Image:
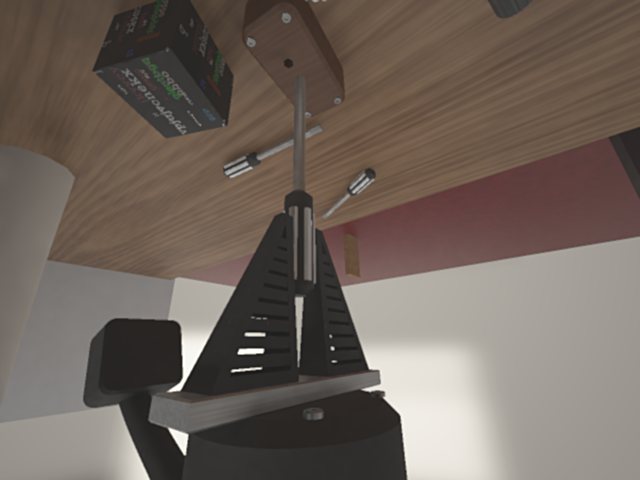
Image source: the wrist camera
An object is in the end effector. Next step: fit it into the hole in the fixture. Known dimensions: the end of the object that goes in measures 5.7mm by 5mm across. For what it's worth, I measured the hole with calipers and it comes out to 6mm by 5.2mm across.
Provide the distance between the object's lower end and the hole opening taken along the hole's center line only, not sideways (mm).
17 mm

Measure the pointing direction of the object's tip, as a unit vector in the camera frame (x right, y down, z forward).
[-0.02, -0.93, 0.36]

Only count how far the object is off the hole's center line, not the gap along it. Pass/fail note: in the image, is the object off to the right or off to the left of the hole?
Off to the right

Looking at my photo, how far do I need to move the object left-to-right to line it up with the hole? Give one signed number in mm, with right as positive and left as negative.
-6 mm

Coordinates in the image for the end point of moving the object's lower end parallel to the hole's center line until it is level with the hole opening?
(300, 57)

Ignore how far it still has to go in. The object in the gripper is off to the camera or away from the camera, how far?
To the camera, 4 mm.

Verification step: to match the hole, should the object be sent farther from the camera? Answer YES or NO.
YES

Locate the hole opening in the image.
(288, 63)

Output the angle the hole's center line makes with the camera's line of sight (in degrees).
36°

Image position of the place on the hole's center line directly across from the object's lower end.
(287, 85)
